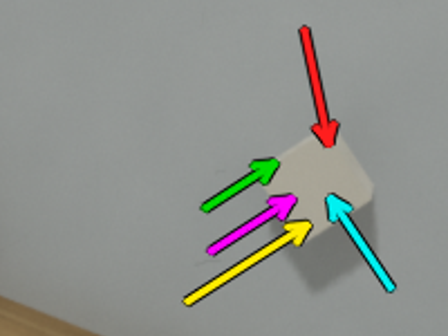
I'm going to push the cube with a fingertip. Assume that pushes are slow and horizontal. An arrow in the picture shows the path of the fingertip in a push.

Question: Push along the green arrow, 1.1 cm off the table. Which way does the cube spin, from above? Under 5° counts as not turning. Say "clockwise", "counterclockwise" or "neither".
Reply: clockwise
